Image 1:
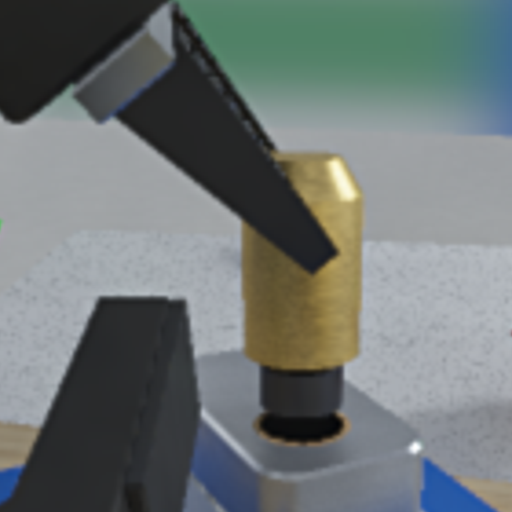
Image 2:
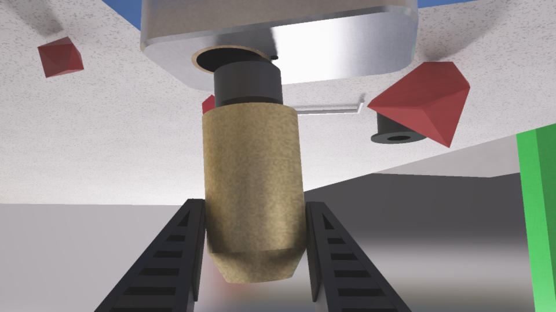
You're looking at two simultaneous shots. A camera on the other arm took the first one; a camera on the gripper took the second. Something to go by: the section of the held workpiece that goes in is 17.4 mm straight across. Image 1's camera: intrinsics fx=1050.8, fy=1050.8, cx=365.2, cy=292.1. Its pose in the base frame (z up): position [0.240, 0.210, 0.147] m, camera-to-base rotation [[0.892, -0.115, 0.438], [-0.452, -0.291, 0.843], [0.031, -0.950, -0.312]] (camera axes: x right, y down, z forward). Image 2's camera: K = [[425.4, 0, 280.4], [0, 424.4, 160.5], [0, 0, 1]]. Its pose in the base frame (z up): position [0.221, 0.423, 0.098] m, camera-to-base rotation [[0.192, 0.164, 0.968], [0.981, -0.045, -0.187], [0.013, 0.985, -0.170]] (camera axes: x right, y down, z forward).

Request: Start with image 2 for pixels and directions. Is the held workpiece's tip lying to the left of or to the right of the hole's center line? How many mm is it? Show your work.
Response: Tip at (246,64), hole at (231,62)
Gap along the axis ≈ 0.5 mm
Pushed straight in, it lands at (246,63)
Its miss has a component of 15.9 px to the right
Scale that way ≈ 3.89 px/mm
Offset = 15.9 / 3.89 = 4.1 mm
Answer: 4.1 mm right
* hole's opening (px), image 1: (302,424)
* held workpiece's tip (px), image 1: (301,413)
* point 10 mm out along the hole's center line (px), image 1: (302,379)
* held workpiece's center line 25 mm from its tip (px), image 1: (301,298)
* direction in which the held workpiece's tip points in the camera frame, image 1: [-0.02, 0.97, 0.26]
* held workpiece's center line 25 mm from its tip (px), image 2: (252,159)
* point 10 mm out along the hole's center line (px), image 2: (230,99)
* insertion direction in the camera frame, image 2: [-0.01, -0.99, 0.17]
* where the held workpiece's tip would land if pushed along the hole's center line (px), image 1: (301,416)
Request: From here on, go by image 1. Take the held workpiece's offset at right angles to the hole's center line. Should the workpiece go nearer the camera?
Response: Yes
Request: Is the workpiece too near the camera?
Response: No
